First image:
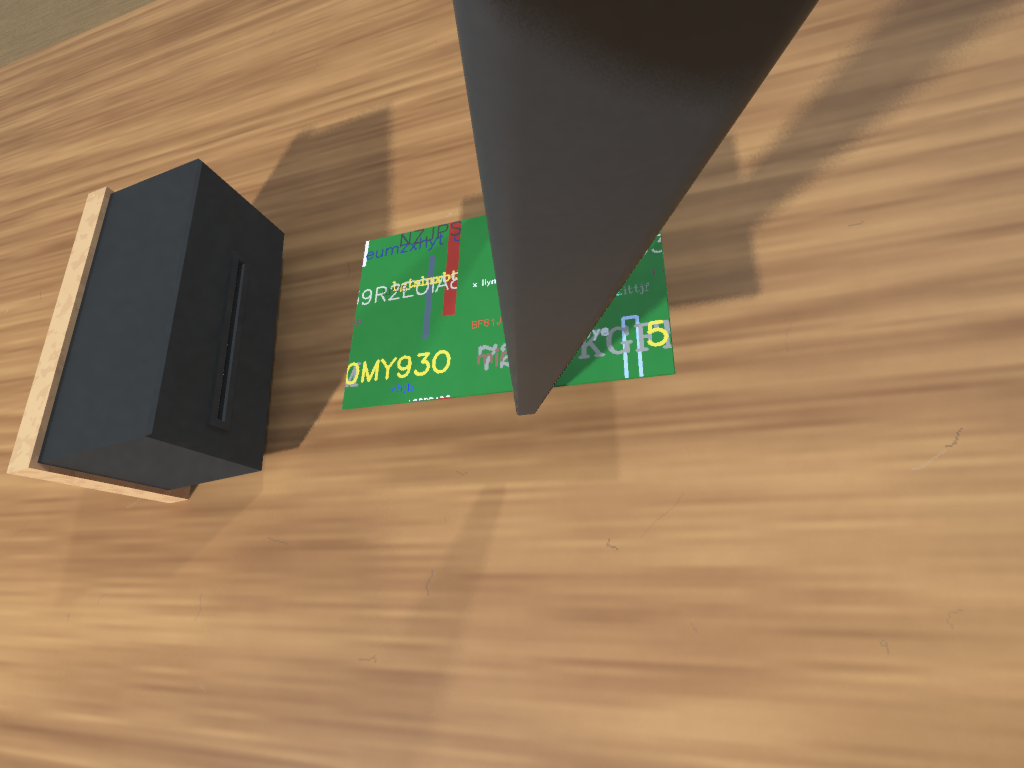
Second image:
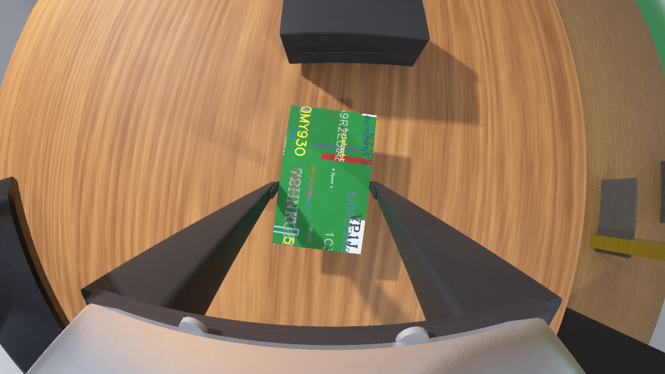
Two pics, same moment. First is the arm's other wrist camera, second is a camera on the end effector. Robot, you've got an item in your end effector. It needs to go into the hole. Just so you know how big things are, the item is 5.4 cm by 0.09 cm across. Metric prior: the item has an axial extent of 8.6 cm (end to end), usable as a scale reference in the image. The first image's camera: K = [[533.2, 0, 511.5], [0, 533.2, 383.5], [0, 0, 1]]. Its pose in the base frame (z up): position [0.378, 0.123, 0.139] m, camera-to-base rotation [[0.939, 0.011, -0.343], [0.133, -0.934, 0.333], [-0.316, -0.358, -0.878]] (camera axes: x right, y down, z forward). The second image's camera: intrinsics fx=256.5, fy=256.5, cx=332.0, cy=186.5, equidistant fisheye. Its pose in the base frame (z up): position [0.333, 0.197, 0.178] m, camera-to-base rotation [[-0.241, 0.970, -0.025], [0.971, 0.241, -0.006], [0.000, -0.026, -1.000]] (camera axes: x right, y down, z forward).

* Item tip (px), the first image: (355, 320)
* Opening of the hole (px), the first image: (232, 335)
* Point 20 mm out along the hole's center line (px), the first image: (286, 319)
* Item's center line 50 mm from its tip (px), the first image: (520, 292)
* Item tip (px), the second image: (333, 109)
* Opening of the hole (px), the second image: (341, 51)
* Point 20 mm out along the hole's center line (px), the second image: (341, 77)
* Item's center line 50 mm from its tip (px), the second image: (323, 189)
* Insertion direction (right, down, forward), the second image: [0.00, -1.00, 0.03]
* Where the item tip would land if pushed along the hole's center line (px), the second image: (333, 53)
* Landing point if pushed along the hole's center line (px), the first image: (237, 353)
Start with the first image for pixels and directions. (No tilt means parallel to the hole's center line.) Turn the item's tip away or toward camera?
toward
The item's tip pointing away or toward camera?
away
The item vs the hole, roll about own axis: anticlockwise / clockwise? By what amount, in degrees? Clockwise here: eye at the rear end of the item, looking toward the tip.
0 degrees
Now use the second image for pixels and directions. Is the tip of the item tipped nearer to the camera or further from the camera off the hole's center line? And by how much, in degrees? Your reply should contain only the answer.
Further, 1 degree
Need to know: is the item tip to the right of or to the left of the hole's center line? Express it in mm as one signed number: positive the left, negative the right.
5
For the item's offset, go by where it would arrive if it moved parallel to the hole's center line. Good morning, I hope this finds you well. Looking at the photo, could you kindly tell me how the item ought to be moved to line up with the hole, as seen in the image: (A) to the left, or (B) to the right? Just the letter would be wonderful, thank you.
B
